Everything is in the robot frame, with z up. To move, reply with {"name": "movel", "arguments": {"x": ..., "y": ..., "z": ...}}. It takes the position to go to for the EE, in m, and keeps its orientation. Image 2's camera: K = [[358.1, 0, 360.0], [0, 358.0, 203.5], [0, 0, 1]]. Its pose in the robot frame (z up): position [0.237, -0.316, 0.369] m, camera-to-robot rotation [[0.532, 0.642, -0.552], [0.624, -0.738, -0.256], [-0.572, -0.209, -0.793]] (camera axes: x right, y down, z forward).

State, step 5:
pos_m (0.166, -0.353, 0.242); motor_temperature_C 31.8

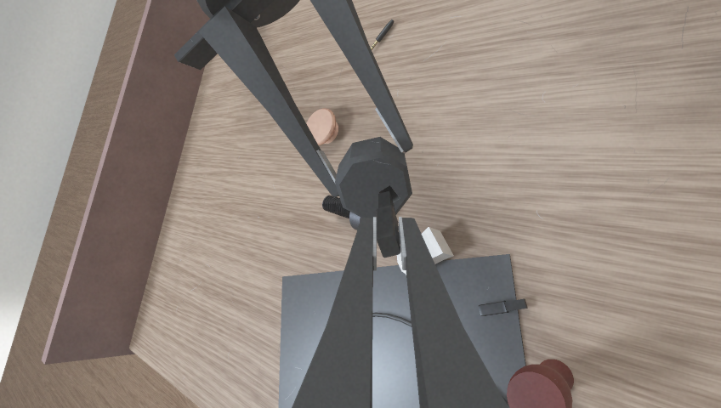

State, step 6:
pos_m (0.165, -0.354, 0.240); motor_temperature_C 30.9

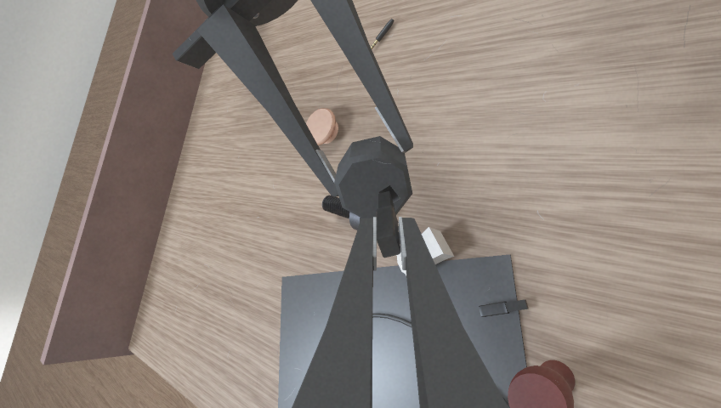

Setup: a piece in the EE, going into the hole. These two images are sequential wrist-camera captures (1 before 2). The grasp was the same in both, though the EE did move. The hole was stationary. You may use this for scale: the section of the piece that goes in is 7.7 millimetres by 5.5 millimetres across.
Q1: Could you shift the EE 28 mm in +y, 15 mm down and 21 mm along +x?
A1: {"name": "movel", "arguments": {"x": 0.186, "y": -0.326, "z": 0.225}}
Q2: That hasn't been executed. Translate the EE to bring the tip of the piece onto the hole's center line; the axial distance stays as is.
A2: {"name": "movel", "arguments": {"x": 0.166, "y": -0.353, "z": 0.239}}
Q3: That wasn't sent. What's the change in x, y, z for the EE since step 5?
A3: (-0.001, -0.001, -0.002)
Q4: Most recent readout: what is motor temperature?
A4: 30.9 C
